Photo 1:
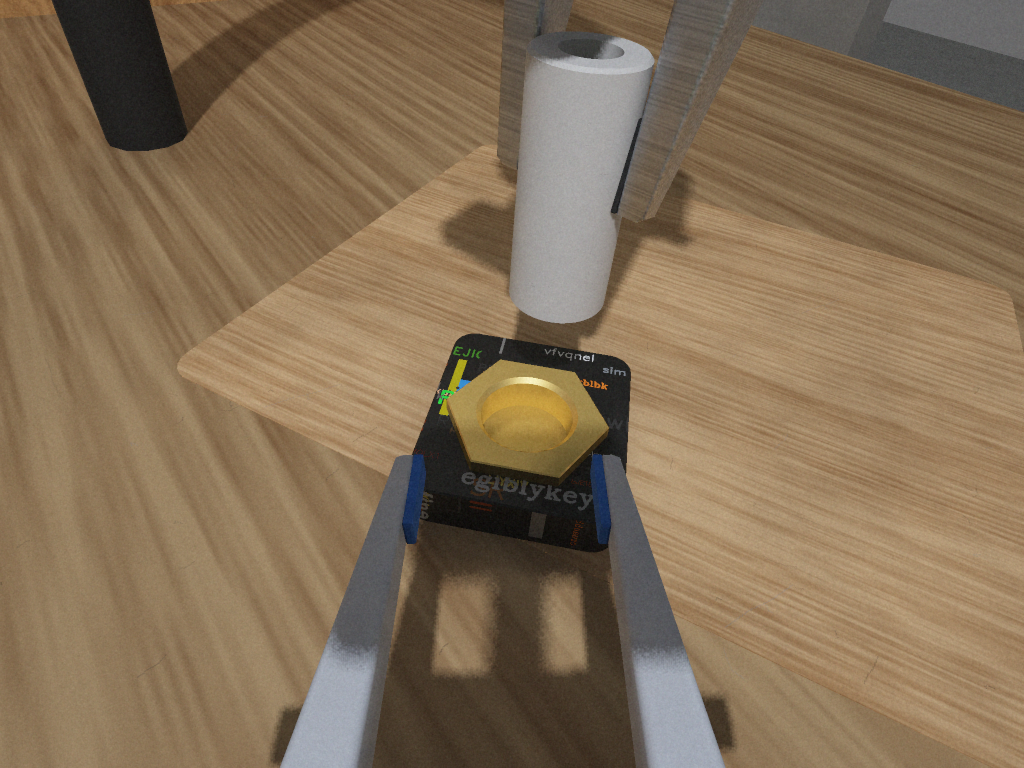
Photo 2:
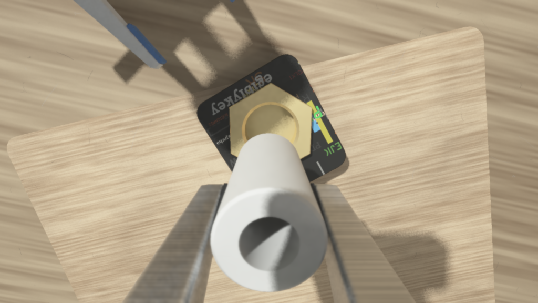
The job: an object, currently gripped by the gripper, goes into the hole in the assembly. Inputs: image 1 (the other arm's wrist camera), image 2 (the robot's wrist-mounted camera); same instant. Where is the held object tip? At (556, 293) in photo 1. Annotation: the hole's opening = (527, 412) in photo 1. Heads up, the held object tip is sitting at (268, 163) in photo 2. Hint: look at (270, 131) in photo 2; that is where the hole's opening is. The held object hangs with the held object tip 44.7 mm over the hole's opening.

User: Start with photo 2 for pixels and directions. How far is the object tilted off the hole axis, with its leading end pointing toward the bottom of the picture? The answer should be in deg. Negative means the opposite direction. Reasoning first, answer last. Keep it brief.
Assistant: Leading end at (268, 163)
50 mm back along its center line: (269, 220)
If it were straight, that would be at (268, 221)
The difference has a component of 0.1 px toward the top of the picture
At about 3.54 px/mm, that's 0.1 / 3.54 = 0.0 mm
Its back end leans asin(0.0 / 50) = 0° that way
Answer: 0

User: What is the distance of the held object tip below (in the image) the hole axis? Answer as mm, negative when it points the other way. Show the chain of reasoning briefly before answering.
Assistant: Leading end at (268, 163), hole at (270, 131)
Gap along the axis ≈ 44.7 mm
Pushed straight in, it lands at (268, 140)
Its miss has a component of 9.6 px toward the bottom of the picture
Scale that way ≈ 1.73 px/mm
Offset = 9.6 / 1.73 = 5.5 mm
Answer: +5.5

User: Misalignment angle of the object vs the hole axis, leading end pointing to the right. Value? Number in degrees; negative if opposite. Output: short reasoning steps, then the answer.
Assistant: Leading end at (268, 163)
50 mm back along its center line: (269, 220)
If it were straight, that would be at (268, 221)
The difference has a component of 0.7 px to the right
At about 3.9 px/mm, that's 0.7 / 3.9 = 0.2 mm
Its back end leans asin(0.2 / 50) = 0° that way
Answer: 0
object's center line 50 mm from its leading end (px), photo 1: (583, 103)
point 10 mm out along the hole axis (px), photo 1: (529, 390)
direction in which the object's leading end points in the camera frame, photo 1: [-0.07, 0.72, 0.69]
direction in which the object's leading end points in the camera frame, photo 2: [0.00, -0.26, 0.97]
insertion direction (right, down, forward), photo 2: [0.00, -0.26, 0.97]
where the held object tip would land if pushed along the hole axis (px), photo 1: (540, 405)
